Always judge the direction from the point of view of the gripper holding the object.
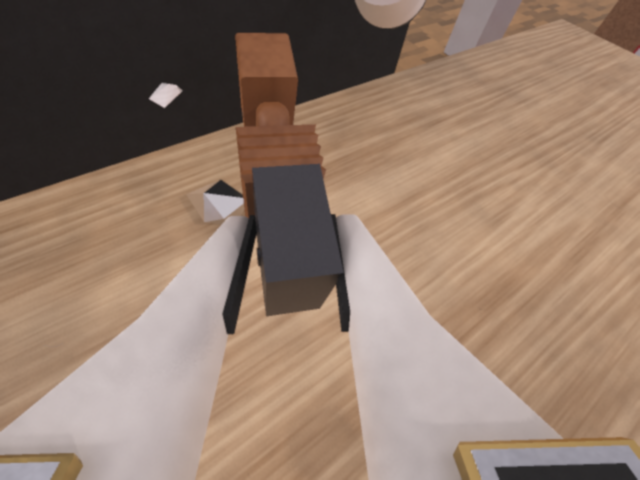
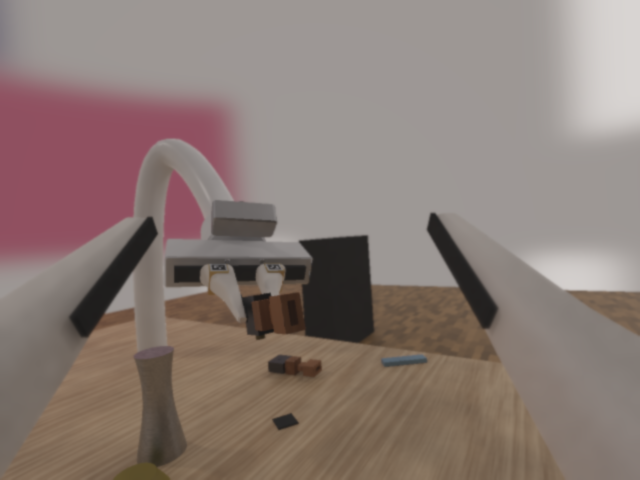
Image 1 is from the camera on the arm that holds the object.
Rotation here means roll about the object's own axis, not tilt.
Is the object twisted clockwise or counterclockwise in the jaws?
clockwise
